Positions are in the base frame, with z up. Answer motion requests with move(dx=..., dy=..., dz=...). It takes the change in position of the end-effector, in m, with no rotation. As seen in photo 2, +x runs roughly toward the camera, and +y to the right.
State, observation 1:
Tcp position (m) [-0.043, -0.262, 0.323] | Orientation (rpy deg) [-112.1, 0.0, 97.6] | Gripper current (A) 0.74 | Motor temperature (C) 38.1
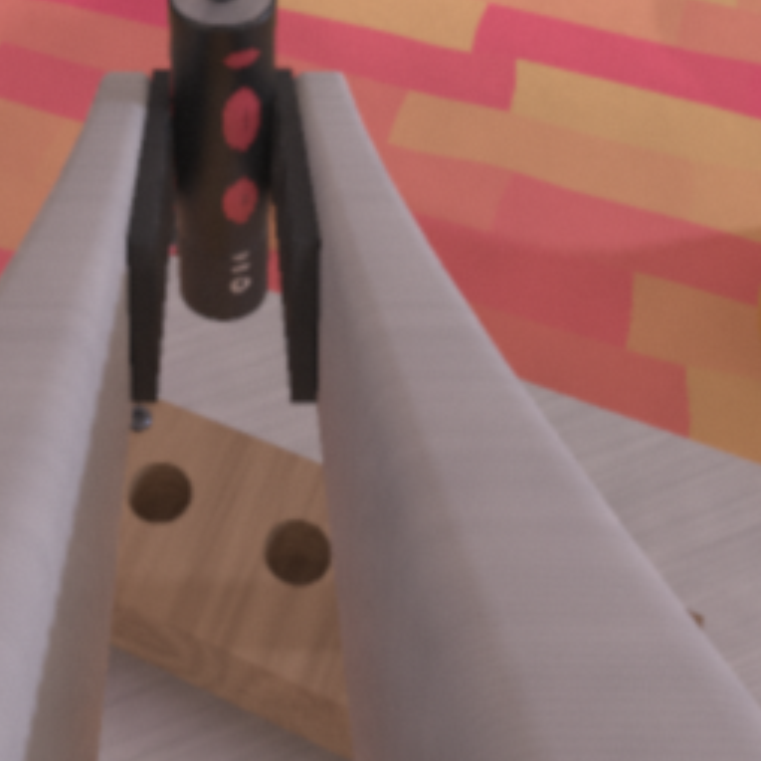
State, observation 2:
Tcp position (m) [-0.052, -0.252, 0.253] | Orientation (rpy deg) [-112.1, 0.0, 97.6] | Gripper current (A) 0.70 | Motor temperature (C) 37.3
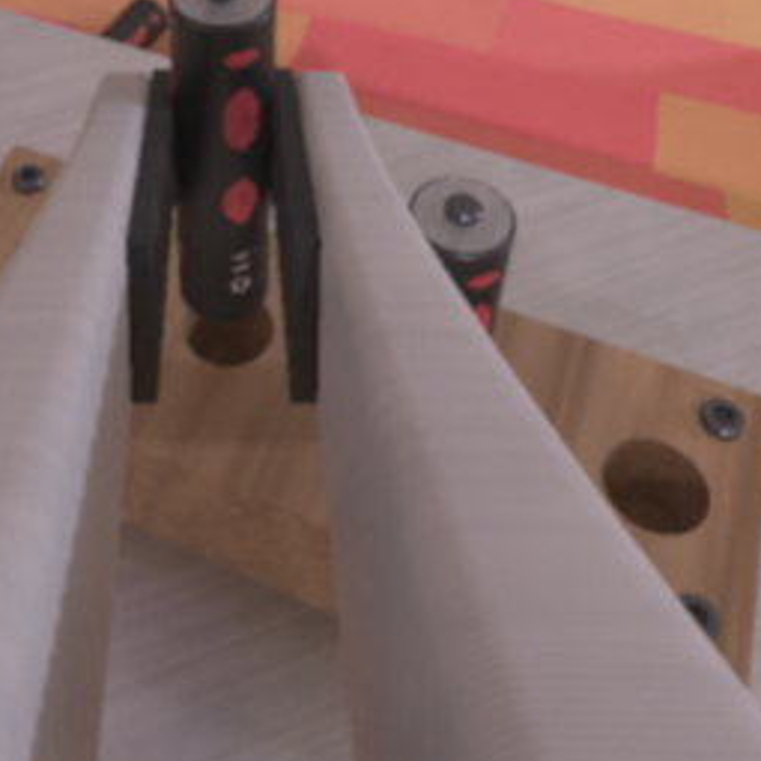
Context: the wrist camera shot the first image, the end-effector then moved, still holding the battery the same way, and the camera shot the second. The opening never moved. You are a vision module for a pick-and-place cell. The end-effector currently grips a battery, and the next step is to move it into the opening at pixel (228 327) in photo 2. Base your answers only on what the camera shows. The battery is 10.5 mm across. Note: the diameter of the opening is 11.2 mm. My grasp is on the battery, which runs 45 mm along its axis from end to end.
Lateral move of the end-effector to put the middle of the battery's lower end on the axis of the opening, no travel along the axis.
move(dx=0.000, dy=0.001, dz=0.000)
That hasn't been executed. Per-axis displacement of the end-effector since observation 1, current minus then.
[-0.009, 0.010, -0.070]
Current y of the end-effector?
-0.252
